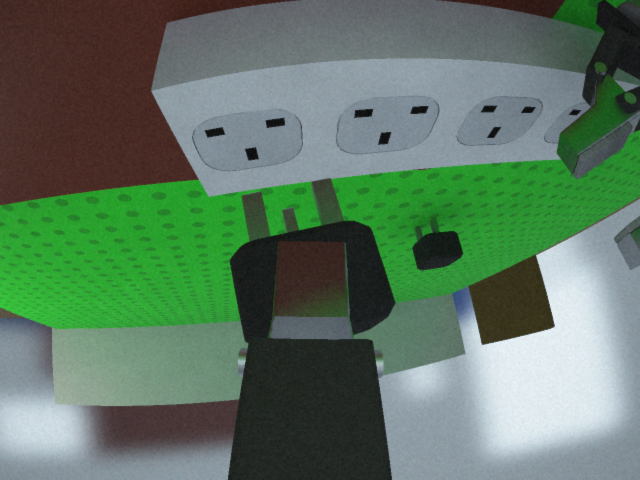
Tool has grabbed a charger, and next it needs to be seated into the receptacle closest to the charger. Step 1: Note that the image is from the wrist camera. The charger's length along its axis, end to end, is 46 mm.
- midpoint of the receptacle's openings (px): (249, 143)
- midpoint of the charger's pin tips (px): (287, 202)
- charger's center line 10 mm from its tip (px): (293, 229)
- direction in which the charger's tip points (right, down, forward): [-0.25, -0.90, 0.36]
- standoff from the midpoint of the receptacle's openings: 28.1 mm
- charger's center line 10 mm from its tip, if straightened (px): (290, 230)
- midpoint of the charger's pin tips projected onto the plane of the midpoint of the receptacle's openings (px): (278, 137)
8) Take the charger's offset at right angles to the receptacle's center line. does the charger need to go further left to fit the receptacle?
yes
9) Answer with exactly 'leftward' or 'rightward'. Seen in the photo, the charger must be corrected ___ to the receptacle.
leftward
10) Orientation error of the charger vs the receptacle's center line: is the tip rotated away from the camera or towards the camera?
away
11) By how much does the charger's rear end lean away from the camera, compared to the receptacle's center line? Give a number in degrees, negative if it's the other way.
-2
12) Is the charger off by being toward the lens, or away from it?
Toward the lens, 1.4 mm.
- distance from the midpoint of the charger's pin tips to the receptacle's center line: 11.5 mm
